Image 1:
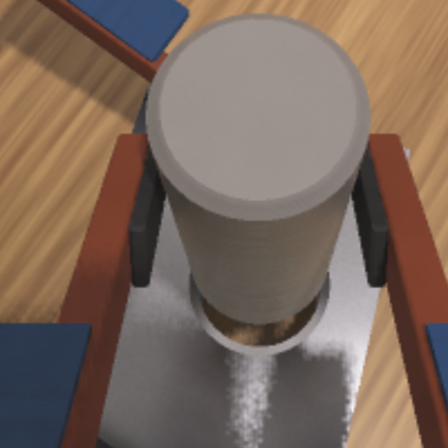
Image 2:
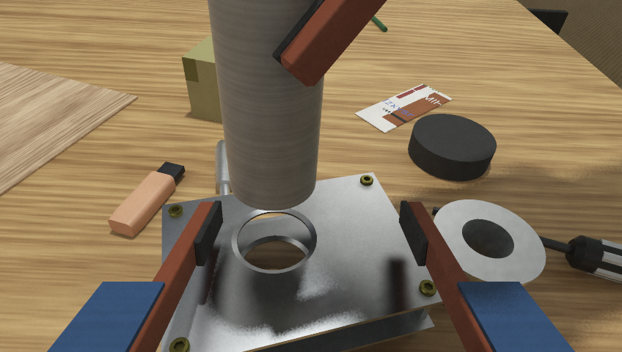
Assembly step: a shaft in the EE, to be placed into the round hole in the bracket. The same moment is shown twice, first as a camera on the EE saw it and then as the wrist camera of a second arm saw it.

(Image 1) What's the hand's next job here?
It's lined up and straight, so slide it straight in.
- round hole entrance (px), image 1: (259, 282)
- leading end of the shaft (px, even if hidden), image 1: (259, 254)
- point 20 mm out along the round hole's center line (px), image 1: (259, 263)
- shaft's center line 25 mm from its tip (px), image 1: (259, 222)
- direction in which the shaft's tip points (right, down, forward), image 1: [0.00, 0.41, 0.91]
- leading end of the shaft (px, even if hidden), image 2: (273, 184)
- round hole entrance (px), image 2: (274, 237)
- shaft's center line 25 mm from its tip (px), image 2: (272, 122)
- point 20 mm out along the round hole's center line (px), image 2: (273, 201)
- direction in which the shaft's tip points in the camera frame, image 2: [-0.05, 0.74, 0.67]
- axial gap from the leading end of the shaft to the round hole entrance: 28 mm
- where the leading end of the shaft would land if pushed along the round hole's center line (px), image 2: (274, 237)
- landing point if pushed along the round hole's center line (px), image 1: (259, 282)
